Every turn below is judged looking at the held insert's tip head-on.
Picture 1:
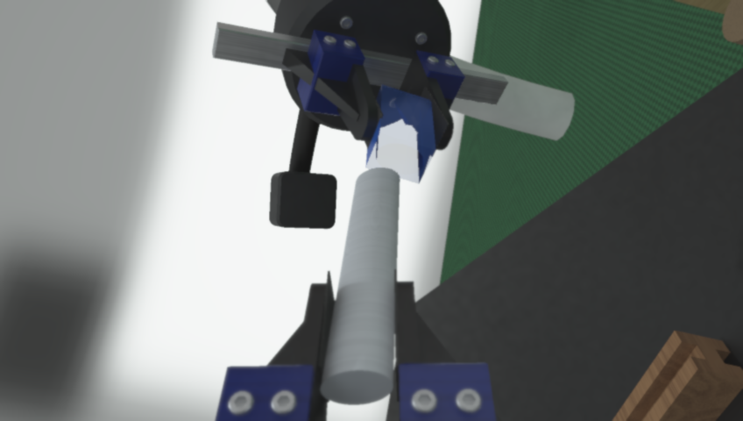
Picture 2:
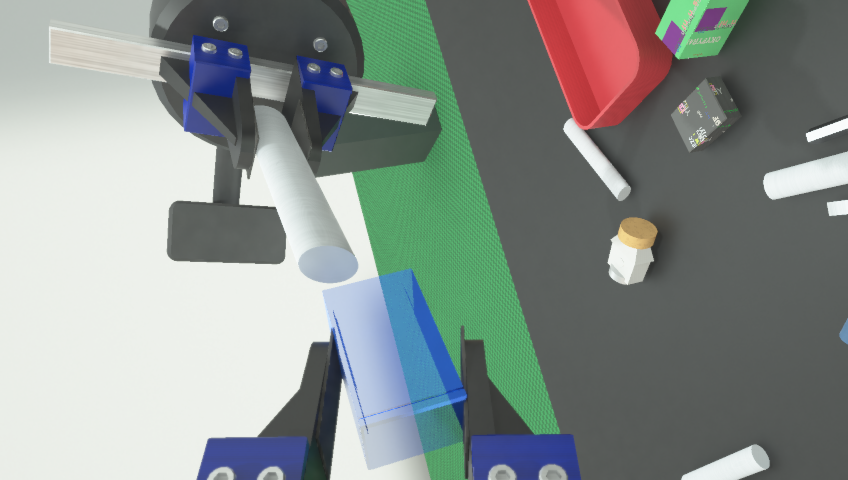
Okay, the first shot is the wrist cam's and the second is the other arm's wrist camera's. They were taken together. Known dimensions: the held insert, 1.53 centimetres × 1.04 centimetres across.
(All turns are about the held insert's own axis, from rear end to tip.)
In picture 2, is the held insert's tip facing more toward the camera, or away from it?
toward
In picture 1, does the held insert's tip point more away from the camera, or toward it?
away
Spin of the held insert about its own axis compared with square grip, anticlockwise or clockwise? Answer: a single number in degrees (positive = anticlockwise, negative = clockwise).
-11.7
